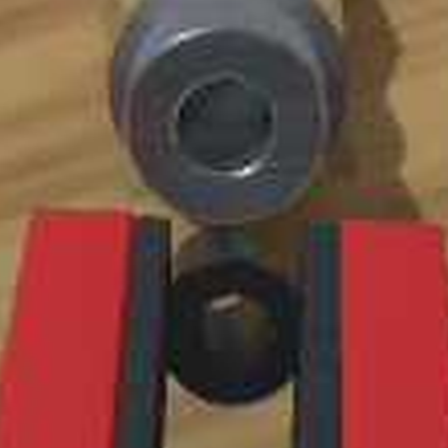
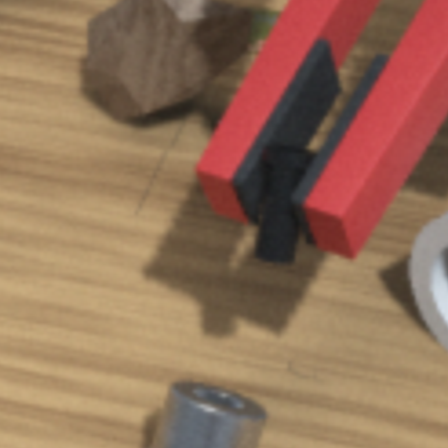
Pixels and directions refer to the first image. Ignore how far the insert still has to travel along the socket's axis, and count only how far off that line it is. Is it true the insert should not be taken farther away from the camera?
Yes

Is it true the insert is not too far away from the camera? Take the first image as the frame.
No

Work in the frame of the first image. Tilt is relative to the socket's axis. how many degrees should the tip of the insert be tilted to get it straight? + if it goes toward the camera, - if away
+7.3°

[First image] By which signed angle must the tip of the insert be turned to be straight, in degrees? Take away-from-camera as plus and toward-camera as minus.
-7.3°

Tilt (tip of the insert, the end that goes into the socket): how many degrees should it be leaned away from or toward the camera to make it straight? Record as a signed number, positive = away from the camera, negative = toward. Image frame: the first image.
-7.3°

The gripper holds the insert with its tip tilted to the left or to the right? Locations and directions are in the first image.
The tip is tilted to the left.

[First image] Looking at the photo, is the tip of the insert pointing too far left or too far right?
It's pointing too far left.
